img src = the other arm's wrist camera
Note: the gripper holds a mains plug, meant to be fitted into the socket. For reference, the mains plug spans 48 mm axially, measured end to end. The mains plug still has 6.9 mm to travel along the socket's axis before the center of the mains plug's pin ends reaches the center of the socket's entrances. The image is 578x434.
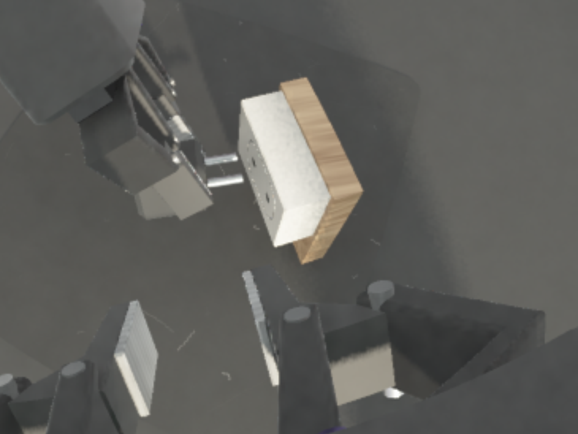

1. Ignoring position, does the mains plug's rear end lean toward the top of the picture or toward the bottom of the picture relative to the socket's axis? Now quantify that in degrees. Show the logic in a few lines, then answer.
Tip at (239,167)
10 mm back along its center line: (218,170)
If it were straight, that would be at (218,172)
The difference has a component of 2.3 px toward the top of the picture
At about 2.2 px/mm, that's 2.3 / 2.2 = 1.0 mm
Its rear end leans asin(1.0 / 10) = 6° that way, so its tip points toward the bottom of the picture
So: up, 6 deg
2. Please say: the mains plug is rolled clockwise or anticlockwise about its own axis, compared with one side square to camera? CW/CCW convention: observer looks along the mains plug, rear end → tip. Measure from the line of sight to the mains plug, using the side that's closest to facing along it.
clockwise
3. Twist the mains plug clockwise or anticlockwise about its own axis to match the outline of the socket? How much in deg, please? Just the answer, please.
clockwise, 30 deg
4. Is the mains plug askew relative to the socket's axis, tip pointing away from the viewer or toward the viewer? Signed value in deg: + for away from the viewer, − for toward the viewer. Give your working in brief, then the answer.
If it were straight, the mains plug would be seen about 79° from end-on
It's seen about 86° from end-on
Its rear end leans 86 - 79 = 7° away from the viewer, so its tip points toward the viewer
So: -7
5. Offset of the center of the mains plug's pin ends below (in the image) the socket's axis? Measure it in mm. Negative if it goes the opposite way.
-8.0
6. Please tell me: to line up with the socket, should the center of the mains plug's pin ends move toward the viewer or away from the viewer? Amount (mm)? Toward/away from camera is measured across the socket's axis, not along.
Unclear from this view: probably between 6.0 mm toward and 8.0 mm away. I'd look again from closer, or from another side.
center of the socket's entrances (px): (260,179)
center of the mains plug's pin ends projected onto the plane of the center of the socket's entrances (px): (253,163)
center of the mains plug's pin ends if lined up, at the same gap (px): (246,183)
